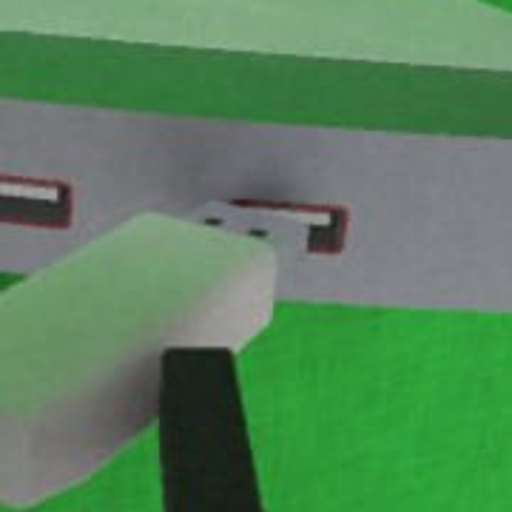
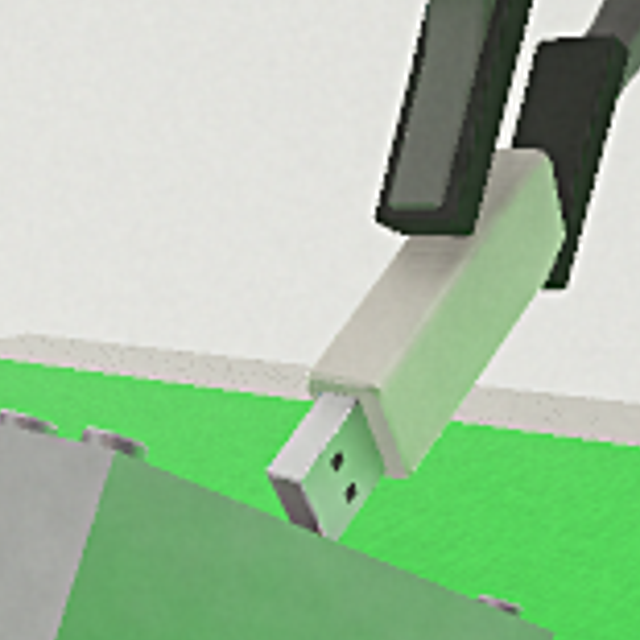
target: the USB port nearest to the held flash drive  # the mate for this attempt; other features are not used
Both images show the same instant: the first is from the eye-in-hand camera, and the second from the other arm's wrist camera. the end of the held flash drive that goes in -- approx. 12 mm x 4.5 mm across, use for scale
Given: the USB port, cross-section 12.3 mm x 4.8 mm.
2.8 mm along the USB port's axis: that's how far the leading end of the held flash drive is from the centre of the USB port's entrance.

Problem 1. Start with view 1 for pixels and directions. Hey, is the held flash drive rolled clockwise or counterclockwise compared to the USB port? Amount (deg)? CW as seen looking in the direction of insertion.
2 degrees counterclockwise
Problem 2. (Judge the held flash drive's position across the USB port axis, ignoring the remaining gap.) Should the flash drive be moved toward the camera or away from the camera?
away from the camera
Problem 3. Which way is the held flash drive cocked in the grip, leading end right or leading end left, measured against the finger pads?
Right
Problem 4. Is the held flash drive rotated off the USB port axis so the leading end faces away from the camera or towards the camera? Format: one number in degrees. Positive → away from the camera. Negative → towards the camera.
5
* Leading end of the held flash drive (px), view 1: (257, 229)
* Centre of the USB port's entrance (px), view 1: (286, 226)
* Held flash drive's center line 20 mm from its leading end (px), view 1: (163, 297)
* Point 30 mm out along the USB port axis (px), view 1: (294, 371)
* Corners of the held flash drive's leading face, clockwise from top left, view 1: (210, 198), (310, 222), (306, 260), (208, 235)
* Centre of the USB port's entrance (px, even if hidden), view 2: (267, 528)
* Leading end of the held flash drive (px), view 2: (298, 512)
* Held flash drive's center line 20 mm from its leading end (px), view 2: (394, 377)
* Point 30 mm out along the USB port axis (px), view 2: (357, 255)
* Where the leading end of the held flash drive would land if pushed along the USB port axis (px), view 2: (290, 537)
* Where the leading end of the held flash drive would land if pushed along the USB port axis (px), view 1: (257, 218)
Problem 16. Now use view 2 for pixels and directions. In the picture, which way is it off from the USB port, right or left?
right
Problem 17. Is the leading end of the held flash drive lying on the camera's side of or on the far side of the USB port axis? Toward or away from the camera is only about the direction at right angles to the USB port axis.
Far side
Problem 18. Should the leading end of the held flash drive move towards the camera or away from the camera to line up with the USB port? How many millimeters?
2.3 mm towards
